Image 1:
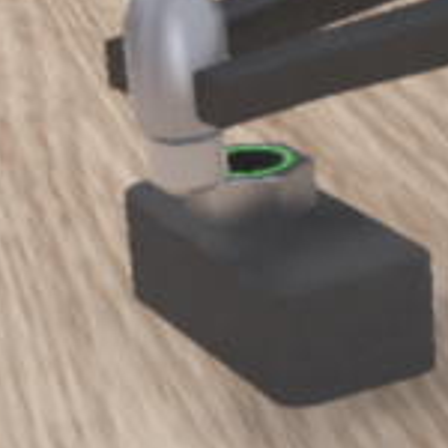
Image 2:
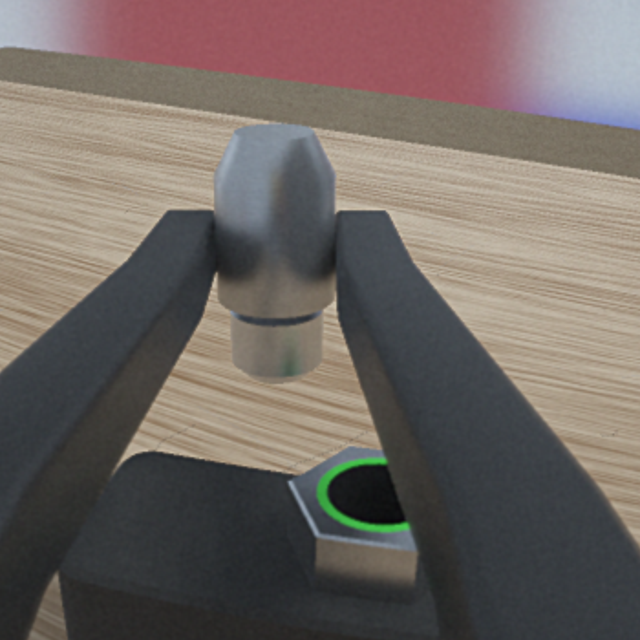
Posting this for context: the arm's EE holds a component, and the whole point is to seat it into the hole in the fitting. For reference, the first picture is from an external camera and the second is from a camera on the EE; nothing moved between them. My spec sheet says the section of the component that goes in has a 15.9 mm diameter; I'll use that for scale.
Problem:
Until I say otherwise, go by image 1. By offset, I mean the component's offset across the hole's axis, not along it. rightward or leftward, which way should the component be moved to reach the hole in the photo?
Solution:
rightward
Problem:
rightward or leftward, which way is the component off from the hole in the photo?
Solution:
leftward
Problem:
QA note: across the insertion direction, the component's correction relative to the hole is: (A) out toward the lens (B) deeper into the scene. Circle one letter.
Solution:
B
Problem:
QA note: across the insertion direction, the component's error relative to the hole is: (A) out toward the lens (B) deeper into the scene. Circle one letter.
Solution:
A
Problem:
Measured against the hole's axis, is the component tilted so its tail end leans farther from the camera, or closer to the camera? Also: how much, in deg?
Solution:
Closer, 3.1°
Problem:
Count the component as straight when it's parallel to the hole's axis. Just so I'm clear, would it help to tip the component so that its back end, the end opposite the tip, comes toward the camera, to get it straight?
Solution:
No
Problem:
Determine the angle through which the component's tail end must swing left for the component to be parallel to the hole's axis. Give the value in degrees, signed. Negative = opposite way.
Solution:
-0.7
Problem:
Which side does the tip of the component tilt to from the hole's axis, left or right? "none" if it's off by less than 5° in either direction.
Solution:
none
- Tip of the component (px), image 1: (190, 184)
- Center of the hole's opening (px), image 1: (247, 160)
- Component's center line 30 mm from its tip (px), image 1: (175, 43)
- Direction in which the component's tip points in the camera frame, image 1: [0.05, 0.89, 0.45]
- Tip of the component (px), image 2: (277, 369)
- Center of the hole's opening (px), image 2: (380, 493)
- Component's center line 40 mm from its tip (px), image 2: (274, 145)
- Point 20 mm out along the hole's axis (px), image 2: (389, 379)
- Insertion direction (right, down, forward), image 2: [-0.04, 0.96, 0.27]
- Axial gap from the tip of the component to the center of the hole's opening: 6.0 mm
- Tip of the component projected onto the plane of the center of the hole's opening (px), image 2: (276, 398)
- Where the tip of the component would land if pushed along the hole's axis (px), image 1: (192, 212)
